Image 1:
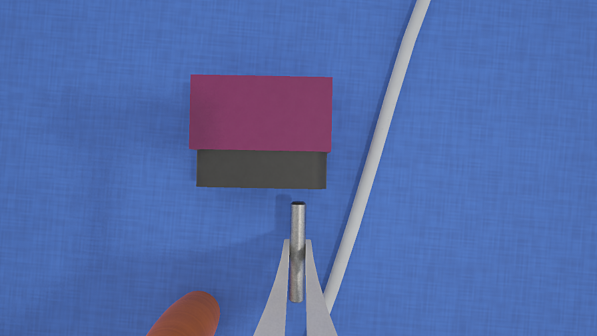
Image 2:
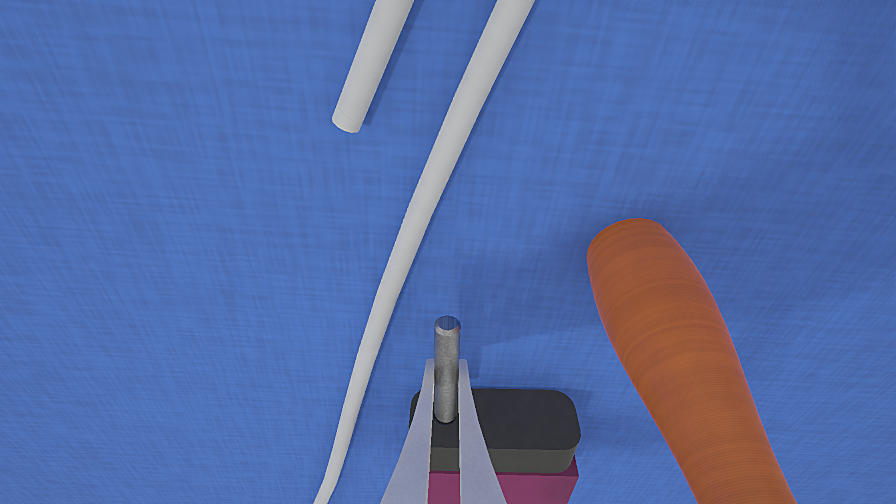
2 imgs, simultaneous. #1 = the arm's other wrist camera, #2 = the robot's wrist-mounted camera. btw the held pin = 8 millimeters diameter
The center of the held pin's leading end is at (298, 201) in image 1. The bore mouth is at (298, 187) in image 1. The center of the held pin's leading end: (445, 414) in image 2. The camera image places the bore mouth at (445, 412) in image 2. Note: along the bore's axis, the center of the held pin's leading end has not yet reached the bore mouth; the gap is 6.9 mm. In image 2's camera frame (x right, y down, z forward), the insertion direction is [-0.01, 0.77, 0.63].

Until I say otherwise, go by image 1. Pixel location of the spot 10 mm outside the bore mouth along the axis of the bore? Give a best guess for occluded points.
(298, 206)
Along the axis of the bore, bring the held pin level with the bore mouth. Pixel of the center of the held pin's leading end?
(298, 187)
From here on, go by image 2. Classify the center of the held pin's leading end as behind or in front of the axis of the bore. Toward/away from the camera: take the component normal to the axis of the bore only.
in front
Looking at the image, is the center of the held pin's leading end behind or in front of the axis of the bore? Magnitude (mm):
in front, 5 mm
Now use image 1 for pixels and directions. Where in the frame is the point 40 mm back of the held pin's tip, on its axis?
(296, 282)
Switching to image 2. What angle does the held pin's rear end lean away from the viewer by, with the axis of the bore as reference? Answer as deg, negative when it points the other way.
0.0
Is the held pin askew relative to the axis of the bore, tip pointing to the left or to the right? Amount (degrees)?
0.0°
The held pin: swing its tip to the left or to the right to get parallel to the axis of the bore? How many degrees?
0.0°
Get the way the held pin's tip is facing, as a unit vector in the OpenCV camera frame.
[-0.01, 0.77, 0.63]
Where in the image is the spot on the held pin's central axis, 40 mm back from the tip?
(447, 343)
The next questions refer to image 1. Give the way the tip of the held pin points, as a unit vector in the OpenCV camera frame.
[0.02, -1.00, 0.01]
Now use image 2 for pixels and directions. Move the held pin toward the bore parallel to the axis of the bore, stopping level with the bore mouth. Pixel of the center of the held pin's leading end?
(445, 424)
